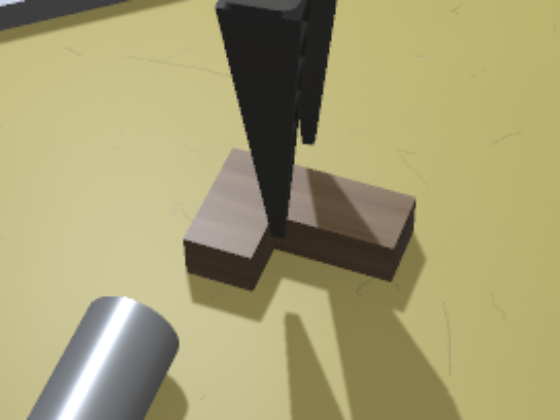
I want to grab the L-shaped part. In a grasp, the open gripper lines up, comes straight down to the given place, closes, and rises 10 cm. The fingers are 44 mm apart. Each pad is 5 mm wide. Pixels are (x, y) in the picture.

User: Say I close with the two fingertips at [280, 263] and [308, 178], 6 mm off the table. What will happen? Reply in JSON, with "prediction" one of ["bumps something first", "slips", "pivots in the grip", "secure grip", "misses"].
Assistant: {"prediction": "secure grip"}
